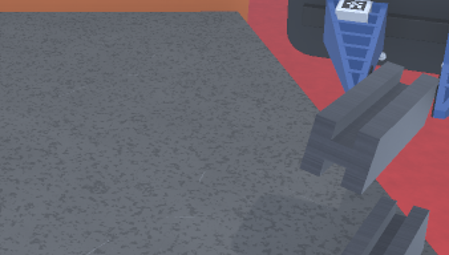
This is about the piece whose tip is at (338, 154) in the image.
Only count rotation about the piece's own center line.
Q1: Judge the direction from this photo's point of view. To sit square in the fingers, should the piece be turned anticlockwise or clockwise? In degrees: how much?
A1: anticlockwise, 10 deg

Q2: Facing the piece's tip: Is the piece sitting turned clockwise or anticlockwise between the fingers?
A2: clockwise

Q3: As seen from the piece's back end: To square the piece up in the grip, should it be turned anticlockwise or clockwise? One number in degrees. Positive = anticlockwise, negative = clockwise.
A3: -10

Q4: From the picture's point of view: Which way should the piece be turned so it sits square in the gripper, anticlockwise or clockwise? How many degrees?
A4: anticlockwise, 10 deg

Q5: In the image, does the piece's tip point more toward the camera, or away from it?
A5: toward
